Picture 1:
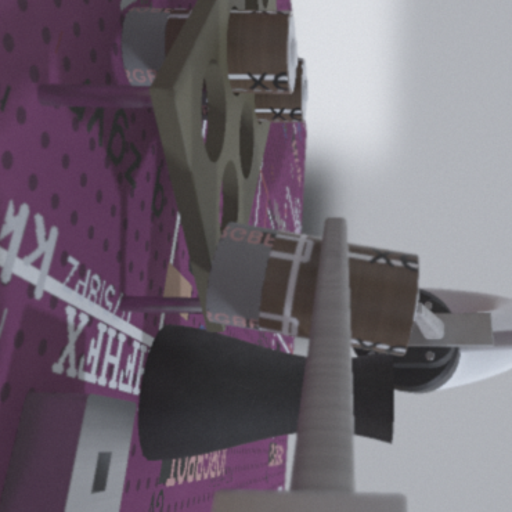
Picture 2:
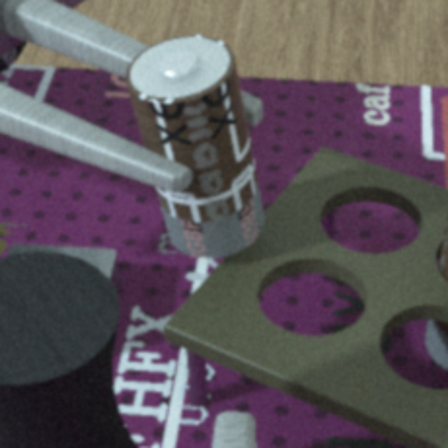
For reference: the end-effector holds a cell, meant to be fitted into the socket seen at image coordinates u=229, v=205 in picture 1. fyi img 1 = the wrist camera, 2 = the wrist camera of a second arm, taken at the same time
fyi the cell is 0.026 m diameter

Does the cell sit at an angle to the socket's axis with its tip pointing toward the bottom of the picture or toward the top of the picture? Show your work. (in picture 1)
Tip at [220, 271]
50 mm back along its center line: [410, 304]
If it were straight, that would be at [412, 275]
The difference has a component of 28.8 px toward the bottom of the picture
At about 3.92 px/mm, that's 28.8 / 3.92 = 7.3 mm
Its tail end leans asin(7.3 / 50) = 8° that way, so its tip points toward the top of the picture
Answer: Up
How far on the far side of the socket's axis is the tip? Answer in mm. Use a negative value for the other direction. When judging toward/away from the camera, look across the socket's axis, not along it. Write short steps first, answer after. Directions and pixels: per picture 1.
Picture 1: tip at [220, 271], socket at [229, 205]
Picture 2: tip at [216, 225], socket at [312, 295]
Let g be the gap along the axis, d the offset away from picture 1's camera, and s the offset downward in picture 1
s ≈ 18.7 mm
In picture 1 it looks -1.8 mm out along the axis: 0.98 g + 0.21 d - 0.01 s = -1.8
In picture 2 it looks 17.4 mm out along the axis: 0.71 g - 0.66 d - 0.23 s = 17.4
Solving: g = 4.4 mm, d = -28.2 mm
Answer: -28.2
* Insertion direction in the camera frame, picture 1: [-1.00, -0.02, 0.01]
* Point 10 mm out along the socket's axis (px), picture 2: [314, 267]
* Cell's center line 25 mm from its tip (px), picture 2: [199, 151]
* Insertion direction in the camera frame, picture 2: [0.00, 0.67, 0.74]
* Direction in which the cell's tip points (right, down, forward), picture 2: [0.14, 0.64, 0.76]
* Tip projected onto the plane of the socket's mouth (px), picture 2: [217, 237]
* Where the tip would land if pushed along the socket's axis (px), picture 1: [204, 270]
